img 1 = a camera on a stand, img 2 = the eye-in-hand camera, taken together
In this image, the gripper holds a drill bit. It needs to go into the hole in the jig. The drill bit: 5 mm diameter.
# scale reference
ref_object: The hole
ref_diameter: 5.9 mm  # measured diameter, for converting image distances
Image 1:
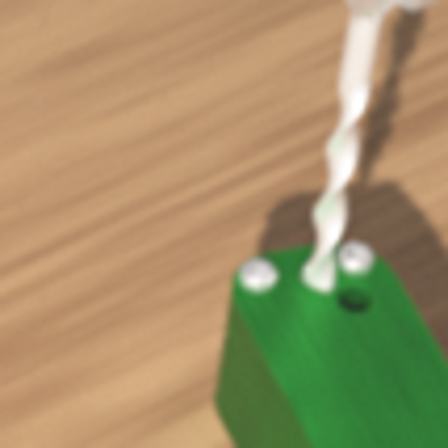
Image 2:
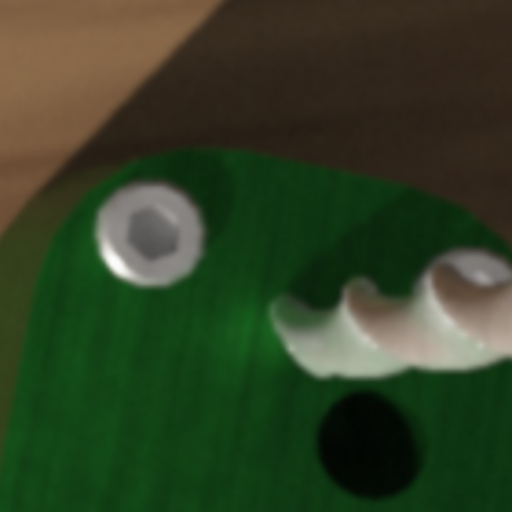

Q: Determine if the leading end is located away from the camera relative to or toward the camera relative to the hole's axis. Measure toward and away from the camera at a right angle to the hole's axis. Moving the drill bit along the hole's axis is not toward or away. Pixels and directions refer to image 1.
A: away

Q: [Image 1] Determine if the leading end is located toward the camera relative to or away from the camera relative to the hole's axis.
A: away

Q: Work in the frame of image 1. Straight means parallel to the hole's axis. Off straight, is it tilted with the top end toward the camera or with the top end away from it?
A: Top away

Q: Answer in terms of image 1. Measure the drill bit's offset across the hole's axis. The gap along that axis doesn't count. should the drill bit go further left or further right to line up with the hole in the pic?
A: further right

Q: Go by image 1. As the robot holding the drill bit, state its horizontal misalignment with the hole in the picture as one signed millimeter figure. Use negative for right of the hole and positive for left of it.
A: +6.4 mm
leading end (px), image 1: [317, 283]
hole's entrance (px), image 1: [354, 300]
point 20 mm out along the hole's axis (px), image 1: [372, 205]
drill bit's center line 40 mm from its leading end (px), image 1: [355, 76]
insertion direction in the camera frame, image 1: [-0.15, 0.77, 0.62]
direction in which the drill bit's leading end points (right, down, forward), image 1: [-0.16, 0.82, 0.54]
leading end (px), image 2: [303, 335]
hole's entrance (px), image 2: [371, 444]
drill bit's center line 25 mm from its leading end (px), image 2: [465, 313]
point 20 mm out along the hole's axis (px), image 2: [481, 472]
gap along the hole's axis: 0.3 mm
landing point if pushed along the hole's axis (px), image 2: [302, 335]
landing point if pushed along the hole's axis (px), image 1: [317, 284]

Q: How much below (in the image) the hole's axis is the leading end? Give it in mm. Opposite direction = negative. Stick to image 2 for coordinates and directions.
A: -5.8

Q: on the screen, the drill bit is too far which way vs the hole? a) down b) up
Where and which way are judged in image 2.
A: b
